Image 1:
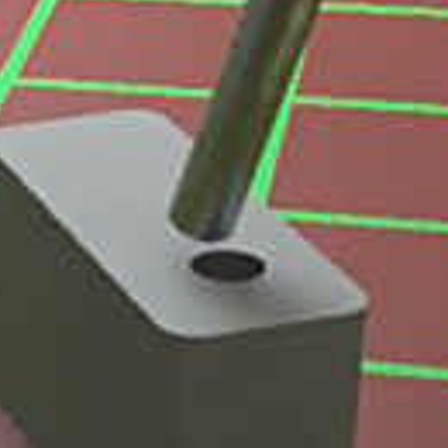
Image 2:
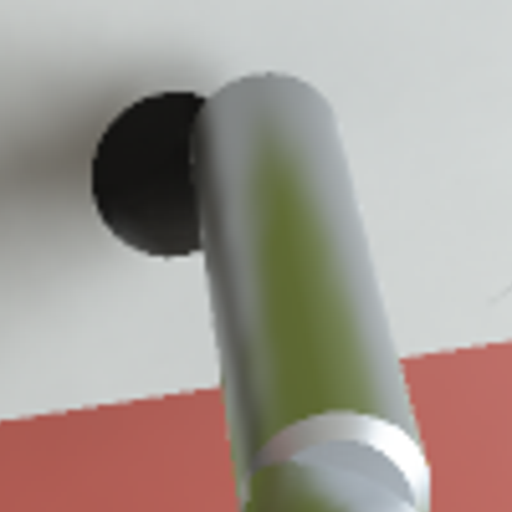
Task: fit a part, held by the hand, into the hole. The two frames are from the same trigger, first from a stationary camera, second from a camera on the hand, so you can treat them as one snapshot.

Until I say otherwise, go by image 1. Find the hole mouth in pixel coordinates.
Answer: (227, 265)
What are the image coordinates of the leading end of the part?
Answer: (198, 228)
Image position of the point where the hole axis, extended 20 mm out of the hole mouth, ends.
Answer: (237, 102)
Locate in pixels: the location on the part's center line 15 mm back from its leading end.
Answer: (241, 114)
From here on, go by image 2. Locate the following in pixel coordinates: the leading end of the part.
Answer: (263, 137)
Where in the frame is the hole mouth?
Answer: (173, 174)
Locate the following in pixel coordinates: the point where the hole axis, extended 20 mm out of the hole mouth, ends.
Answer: (250, 254)
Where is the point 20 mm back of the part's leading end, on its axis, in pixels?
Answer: (300, 323)
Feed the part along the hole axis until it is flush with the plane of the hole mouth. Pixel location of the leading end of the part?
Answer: (251, 127)
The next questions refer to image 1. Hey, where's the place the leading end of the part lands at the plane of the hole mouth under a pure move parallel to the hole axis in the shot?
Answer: (196, 252)
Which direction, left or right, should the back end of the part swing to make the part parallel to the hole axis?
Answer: Left
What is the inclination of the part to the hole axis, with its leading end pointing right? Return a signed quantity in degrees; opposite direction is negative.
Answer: -16
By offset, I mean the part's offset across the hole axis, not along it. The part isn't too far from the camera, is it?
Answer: Yes, it is.
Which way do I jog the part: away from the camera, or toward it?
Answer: toward
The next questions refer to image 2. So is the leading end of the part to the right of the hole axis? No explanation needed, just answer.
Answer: Yes
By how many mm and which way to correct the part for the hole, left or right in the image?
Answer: 4.2 mm left
